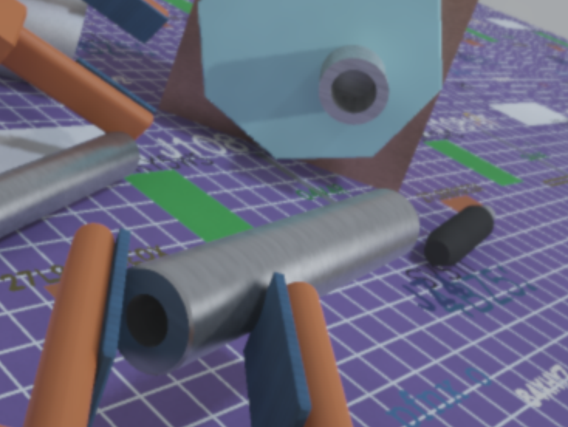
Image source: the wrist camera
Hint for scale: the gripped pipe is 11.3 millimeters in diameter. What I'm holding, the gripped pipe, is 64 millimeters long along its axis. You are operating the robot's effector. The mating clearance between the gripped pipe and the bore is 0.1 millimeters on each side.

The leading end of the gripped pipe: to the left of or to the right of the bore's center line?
right
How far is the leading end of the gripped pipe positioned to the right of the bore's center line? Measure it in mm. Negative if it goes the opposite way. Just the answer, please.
+3.9
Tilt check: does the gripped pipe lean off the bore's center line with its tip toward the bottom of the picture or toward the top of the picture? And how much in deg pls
down, 10.4 degrees
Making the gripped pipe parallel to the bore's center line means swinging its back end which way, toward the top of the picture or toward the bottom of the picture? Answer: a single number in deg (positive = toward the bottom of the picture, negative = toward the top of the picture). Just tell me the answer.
+10.4
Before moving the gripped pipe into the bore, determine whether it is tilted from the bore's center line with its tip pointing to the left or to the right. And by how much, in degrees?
right, 25.1 degrees
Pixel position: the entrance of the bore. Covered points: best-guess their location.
[353, 91]
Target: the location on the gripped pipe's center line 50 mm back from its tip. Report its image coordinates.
[219, 290]
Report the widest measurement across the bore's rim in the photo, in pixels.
46 px
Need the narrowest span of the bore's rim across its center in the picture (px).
43 px
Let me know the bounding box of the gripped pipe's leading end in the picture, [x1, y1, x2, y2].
[353, 188, 419, 258]
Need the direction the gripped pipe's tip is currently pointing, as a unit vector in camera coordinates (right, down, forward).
[0.57, 0.00, 0.82]
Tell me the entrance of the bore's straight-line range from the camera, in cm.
23.0 cm
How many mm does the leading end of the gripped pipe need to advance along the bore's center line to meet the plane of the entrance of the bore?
Can't tell exactly from nearly end-on: roughly 73 to 97 mm. A look from the side would settle it.
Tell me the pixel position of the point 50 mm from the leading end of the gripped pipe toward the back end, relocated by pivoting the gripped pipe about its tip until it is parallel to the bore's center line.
[408, 407]
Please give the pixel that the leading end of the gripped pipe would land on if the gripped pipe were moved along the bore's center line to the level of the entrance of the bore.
[369, 91]
